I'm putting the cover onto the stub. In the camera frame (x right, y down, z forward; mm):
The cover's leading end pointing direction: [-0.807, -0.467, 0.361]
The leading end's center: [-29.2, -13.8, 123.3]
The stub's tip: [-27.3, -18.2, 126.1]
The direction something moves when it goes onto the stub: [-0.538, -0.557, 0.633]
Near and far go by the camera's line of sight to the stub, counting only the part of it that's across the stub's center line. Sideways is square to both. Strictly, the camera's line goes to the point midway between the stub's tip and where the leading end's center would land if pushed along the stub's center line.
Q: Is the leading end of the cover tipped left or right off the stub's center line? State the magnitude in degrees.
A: 17° left
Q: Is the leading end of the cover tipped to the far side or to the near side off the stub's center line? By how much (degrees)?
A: 16° to the near side
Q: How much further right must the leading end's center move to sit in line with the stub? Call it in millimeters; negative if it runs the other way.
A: 4.5
